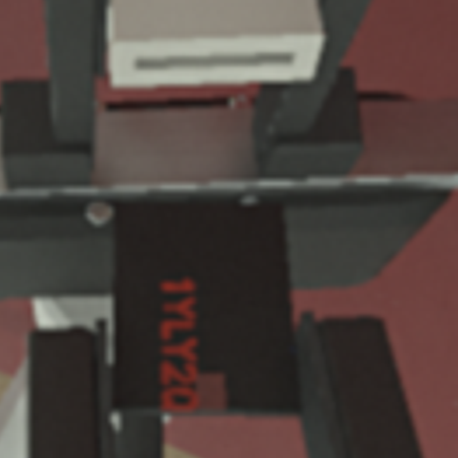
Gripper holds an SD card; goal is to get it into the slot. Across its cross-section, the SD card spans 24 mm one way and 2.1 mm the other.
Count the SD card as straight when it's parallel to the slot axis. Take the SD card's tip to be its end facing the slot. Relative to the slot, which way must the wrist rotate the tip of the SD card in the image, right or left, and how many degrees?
Left, 3 degrees
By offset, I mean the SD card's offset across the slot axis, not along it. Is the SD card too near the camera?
Yes
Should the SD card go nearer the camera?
No
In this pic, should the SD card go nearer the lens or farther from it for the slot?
Farther
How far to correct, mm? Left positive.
-4.8 mm
